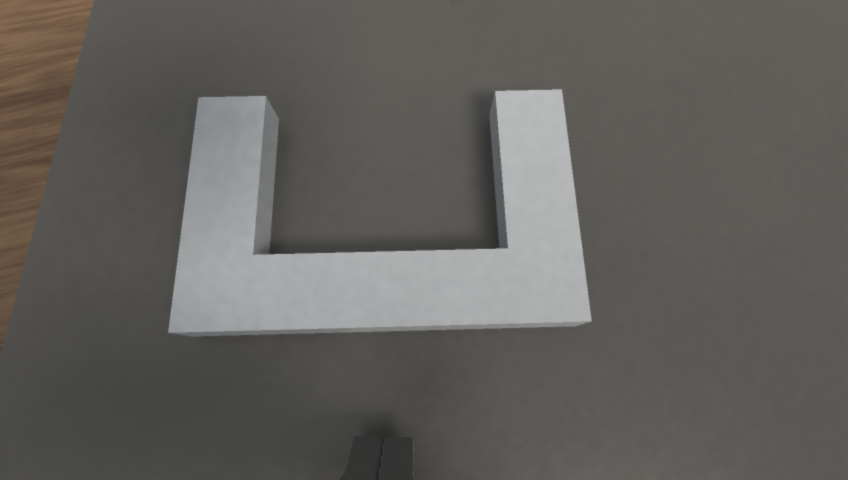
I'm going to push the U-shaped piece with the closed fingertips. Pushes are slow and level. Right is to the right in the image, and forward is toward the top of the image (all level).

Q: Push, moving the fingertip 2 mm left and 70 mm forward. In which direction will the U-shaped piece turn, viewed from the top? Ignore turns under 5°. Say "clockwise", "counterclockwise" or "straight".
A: straight
